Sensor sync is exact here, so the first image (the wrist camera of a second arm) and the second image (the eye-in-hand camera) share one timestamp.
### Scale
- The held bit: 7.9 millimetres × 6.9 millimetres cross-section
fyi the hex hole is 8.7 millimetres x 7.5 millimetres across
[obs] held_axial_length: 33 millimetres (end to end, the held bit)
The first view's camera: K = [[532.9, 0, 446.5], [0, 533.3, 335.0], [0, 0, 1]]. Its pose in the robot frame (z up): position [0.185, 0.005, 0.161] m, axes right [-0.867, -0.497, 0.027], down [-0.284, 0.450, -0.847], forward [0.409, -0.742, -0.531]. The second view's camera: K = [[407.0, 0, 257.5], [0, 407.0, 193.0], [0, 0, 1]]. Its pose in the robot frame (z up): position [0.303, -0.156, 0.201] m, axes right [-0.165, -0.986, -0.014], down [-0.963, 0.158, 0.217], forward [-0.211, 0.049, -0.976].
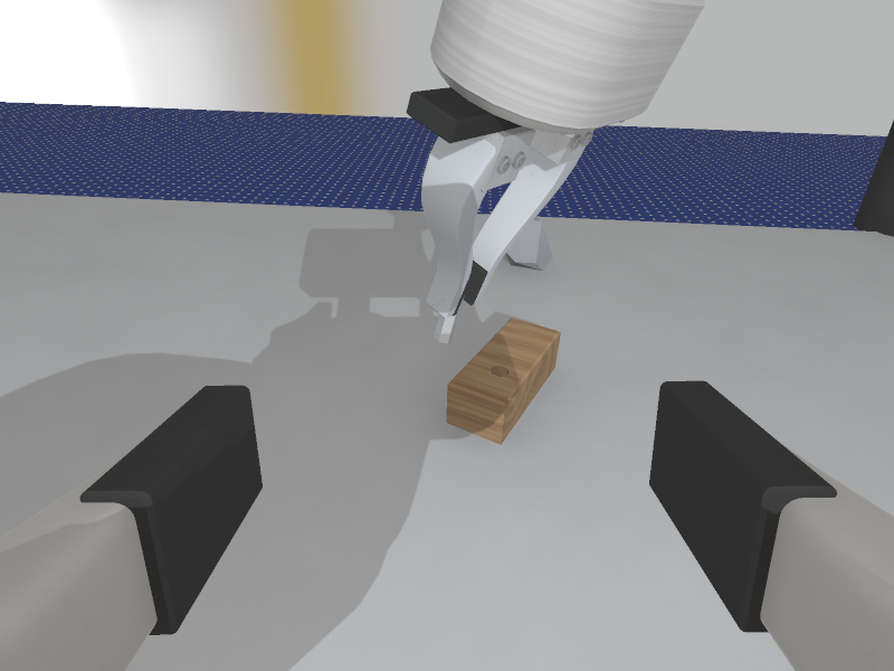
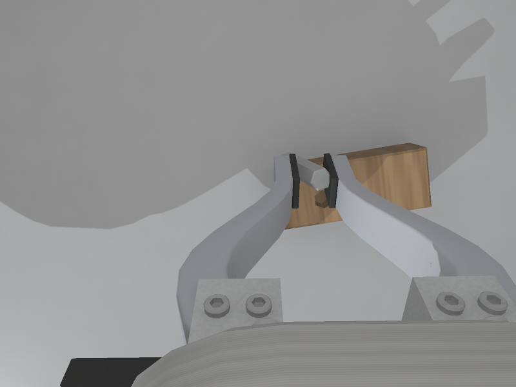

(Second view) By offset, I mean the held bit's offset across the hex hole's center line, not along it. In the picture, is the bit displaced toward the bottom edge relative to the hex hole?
No
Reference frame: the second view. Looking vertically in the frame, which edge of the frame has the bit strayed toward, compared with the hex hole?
The top edge
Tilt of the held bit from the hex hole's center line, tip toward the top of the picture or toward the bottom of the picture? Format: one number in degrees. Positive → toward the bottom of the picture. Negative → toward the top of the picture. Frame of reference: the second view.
-3
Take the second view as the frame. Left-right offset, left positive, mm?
17.5 mm
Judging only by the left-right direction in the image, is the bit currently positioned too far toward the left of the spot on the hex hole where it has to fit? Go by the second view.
Yes
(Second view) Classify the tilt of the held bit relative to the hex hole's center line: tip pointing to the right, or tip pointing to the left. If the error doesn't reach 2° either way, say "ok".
Left
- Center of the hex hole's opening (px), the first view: (499, 371)
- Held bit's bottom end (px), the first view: (442, 340)
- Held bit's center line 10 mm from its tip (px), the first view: (448, 319)
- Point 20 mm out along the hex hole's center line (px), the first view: (503, 332)
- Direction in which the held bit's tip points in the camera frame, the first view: [-0.25, 0.91, 0.34]
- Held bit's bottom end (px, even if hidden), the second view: (287, 161)
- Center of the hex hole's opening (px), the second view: (323, 199)
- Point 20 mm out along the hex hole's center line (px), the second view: (330, 210)
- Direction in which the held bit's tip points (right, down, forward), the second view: [-0.28, -0.26, 0.92]
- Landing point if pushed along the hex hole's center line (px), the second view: (285, 156)
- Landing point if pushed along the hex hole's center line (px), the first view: (441, 371)
